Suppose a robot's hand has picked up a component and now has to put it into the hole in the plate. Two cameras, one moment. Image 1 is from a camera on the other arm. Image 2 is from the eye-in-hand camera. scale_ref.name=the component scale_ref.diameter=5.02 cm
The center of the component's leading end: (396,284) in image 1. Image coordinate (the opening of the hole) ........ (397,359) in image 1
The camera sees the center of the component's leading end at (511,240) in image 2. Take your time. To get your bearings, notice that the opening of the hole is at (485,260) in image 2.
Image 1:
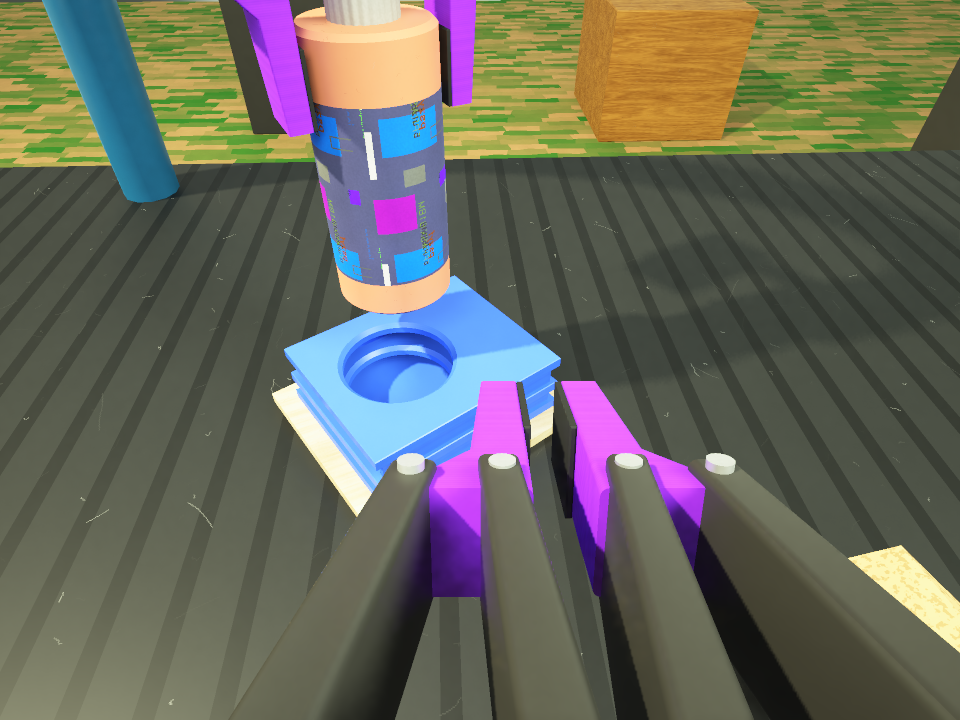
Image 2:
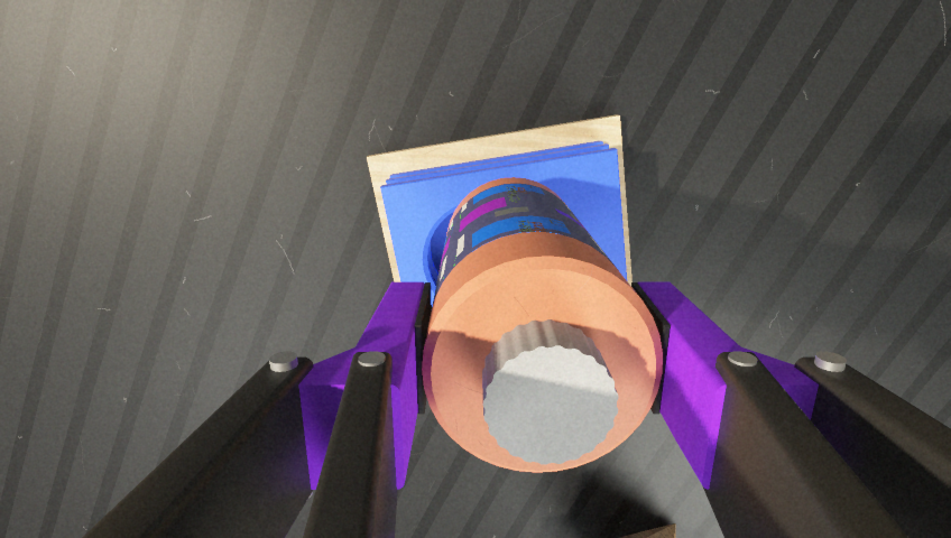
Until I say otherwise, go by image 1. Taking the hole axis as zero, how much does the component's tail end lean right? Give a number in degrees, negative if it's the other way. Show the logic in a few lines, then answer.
Leading end at (396,284)
50 mm back along its center line: (383,181)
If it were straight, that would be at (385,182)
The difference has a component of 1.0 px left
At about 2.49 px/mm, that's 1.0 / 2.49 = 0.4 mm
Its tail end leans asin(0.4 / 50) = 0° that way
=> 0

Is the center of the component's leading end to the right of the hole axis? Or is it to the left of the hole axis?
right

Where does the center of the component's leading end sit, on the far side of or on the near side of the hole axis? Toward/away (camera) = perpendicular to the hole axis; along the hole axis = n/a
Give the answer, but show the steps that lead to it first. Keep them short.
Image 1: leading end at (396,284), hole at (397,359)
Image 2: leading end at (511,240), hole at (485,260)
Let g be the gap along the axis, d the offset away from image 1's camera, and s the offset to the right in image 1
s ≈ 3.4 mm
In image 1 it looks 34.9 mm out along the axis: 0.74 g + 0.68 d - 0.01 s = 34.9
In image 2 it looks -7.1 mm out along the axis: 0.31 g - 0.88 d + 0.35 s = -7.1
Solving: g = 29.1 mm, d = 19.7 mm
=> far side

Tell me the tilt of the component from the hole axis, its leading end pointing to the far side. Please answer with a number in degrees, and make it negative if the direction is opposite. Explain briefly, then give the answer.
Leading end at (396,284)
50 mm back along its center line: (383,181)
If it were straight, that would be at (385,182)
The difference has a component of 1.4 px to the far side
At about 1.13 px/mm, that's 1.4 / 1.13 = 1.2 mm
Its tail end leans asin(1.2 / 50) = 1° that way, so its leading end points to the near side
=> -1
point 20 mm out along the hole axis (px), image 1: (393,327)
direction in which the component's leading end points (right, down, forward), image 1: [0.00, 0.74, 0.68]
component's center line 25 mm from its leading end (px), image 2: (515,259)
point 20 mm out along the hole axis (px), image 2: (485,275)
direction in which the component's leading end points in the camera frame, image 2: [0.00, -0.30, 0.95]
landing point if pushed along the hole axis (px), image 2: (507,222)
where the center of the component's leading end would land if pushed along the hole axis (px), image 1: (401,332)
